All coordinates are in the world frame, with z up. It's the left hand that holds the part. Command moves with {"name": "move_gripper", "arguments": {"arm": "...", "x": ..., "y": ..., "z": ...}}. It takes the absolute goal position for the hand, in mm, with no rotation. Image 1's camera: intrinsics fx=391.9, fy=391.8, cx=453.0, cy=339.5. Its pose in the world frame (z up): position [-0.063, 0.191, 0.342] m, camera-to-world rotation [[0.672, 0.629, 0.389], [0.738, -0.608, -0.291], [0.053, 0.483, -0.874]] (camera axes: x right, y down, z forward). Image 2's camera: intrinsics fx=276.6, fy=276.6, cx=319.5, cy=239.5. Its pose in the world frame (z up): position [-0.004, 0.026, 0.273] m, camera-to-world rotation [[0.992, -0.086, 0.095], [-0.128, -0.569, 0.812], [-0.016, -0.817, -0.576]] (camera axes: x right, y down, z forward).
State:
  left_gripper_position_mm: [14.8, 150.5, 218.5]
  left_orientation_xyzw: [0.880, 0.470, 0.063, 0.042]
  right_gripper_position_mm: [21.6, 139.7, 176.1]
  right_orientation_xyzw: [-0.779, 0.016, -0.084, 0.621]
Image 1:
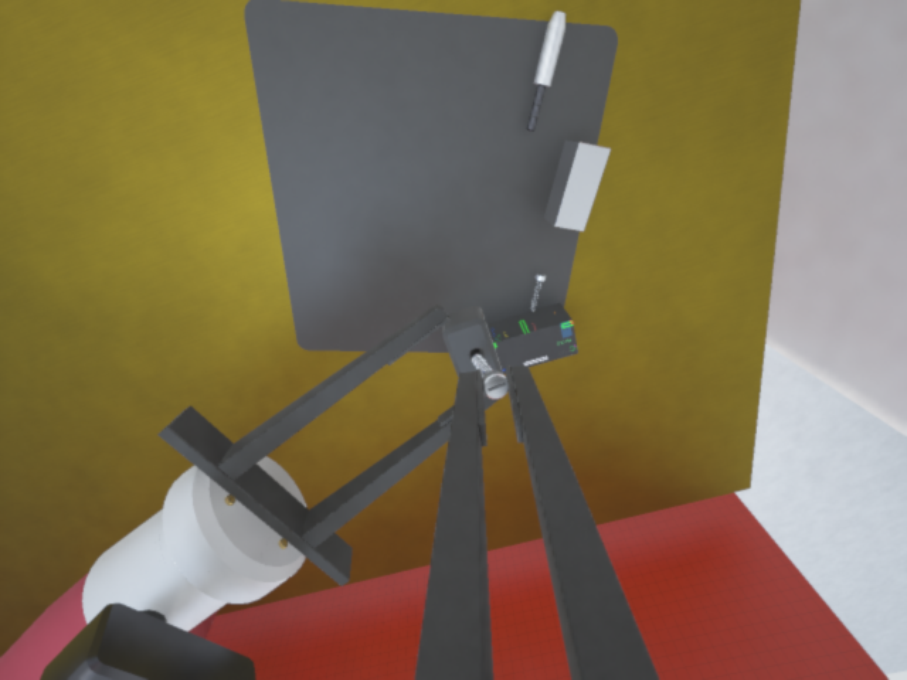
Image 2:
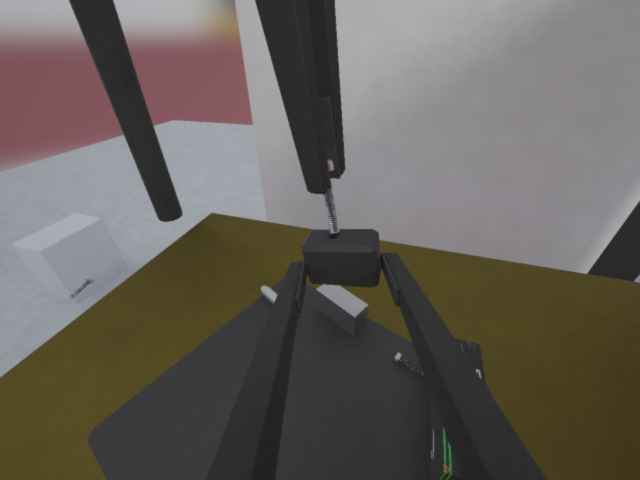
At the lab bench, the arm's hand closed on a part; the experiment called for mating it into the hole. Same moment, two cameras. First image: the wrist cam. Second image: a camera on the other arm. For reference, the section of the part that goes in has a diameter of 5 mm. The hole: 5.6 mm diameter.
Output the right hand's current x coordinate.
21.6 mm
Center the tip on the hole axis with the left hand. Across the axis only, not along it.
{"name": "move_gripper", "arguments": {"arm": "left", "x": 13.8, "y": 151.2, "z": 218.3}}
